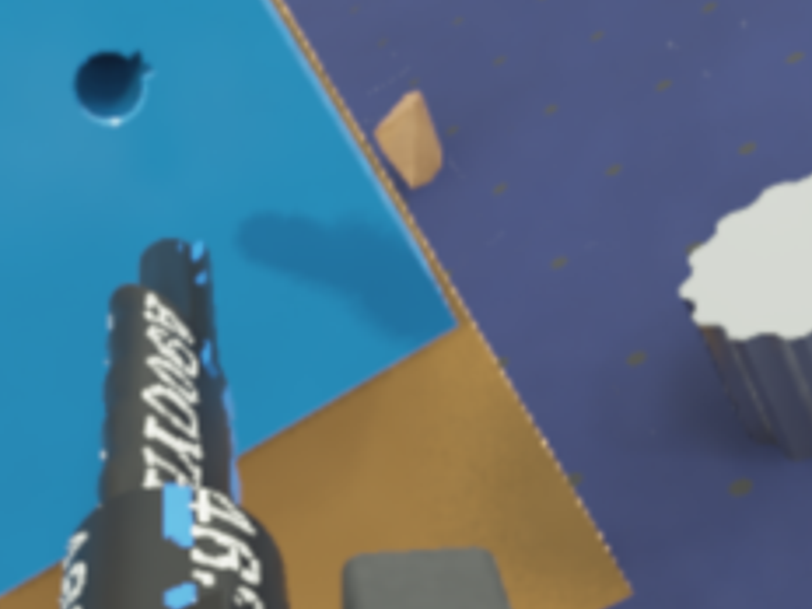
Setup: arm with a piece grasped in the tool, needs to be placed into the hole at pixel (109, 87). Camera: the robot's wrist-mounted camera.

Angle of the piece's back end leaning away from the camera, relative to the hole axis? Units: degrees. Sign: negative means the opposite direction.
1
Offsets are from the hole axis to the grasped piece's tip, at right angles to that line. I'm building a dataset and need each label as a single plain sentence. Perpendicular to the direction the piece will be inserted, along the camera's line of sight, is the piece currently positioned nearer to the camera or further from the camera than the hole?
It is positioned further from the camera.
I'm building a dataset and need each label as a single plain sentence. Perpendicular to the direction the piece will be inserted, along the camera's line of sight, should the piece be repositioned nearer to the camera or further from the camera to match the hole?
It should be repositioned nearer to the camera.
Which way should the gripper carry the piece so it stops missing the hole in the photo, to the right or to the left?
It should carry it to the left.
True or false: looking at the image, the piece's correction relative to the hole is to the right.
False
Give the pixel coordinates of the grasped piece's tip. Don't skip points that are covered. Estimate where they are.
[170, 265]
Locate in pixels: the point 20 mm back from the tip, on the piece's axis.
[173, 418]
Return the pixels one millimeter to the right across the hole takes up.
13.6
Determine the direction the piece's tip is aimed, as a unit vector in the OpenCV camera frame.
[-0.03, -0.60, 0.80]
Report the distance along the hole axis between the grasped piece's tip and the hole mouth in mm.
11.0 mm
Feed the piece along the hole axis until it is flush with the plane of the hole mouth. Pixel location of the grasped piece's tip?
[161, 204]
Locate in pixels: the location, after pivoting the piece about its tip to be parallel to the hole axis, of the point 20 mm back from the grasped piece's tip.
[191, 413]
